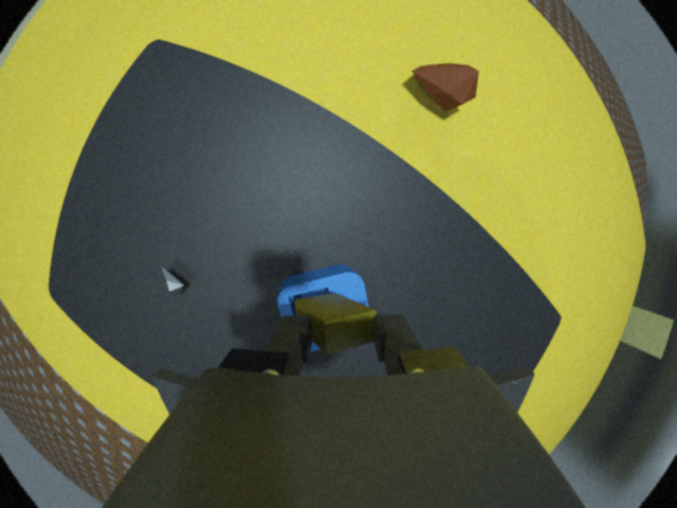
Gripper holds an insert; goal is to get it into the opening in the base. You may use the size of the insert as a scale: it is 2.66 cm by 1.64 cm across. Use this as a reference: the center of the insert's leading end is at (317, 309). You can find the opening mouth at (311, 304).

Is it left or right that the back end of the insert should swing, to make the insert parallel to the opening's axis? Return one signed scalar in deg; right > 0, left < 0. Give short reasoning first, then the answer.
Leading end at (317, 309)
30 mm back along its center line: (342, 325)
If it were straight, that would be at (322, 331)
The difference has a component of 20.3 px right
At about 2.06 px/mm, that's 20.3 / 2.06 = 9.9 mm
Its back end leans asin(9.9 / 30) = 19° that way, so its leading end points left
Answer: -19
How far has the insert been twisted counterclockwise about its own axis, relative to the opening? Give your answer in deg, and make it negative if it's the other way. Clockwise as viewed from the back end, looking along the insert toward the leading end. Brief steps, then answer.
Across its leading end, its midline runs from (316, 296) to (317, 322)
Matched to the opening, that would run from (313, 296) to (320, 321)
So it's rolled about 11° clockwise
Answer: -11
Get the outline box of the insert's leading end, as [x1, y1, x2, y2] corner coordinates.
[295, 292, 337, 326]
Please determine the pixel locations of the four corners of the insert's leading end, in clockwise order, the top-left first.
(295, 299), (336, 292), (337, 318), (297, 326)
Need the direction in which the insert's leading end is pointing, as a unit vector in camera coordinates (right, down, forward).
[-0.48, -0.07, 0.87]
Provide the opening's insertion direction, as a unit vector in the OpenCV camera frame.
[-0.17, -0.14, 0.97]
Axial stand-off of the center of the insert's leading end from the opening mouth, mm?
18.4 mm
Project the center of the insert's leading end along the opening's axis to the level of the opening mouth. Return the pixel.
(314, 299)
